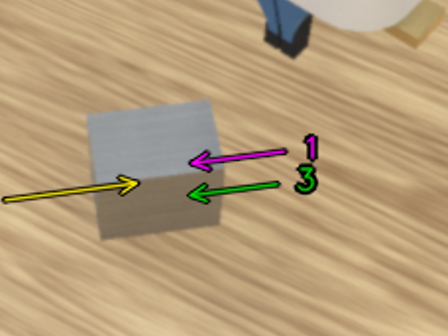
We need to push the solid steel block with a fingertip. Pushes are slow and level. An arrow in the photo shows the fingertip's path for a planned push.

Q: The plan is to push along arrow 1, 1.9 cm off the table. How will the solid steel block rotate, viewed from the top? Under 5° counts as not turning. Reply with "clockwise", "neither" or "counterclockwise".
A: neither
